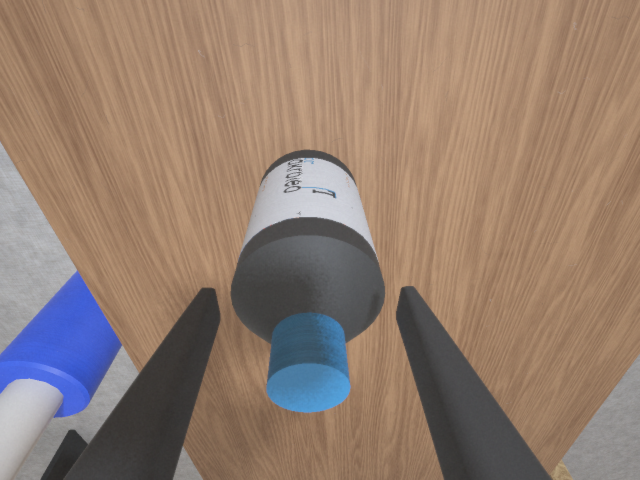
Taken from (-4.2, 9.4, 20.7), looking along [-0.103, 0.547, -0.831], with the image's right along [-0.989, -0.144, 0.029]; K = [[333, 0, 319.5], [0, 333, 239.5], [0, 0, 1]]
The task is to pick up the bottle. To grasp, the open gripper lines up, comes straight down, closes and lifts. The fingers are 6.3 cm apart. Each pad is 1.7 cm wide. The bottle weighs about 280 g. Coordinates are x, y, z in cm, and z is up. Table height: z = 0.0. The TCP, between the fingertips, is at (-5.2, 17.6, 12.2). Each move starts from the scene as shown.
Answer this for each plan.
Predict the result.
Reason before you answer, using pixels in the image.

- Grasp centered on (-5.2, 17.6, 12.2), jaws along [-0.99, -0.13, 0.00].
Open fingertips: (218, 302) and (398, 301)
Their height above the table: 12.2 cm
Way in: clear.
The fingers overlap it by 2.0 cm from their tips.
They meet a corner or a slope.
That's too steep for friction to hold.
Answer: It slips out as the fingers close.

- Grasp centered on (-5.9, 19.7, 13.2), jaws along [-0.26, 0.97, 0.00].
Open fingertips: (307, 303) and (328, 412)
Their height above the table: 13.2 cm
Way in: clear.
The fingers overlap it by 1.0 cm from their tips.
Width at the pads: 2.7 cm
Once gripped, the pads press on it head-on.
Weight: about 280 g
Center of mass: (308, 245), 0.4 cm horizontally from the middle of where it's gripped
The pads can hold that.
Answer: It's held firmly, and lifts cleanly.
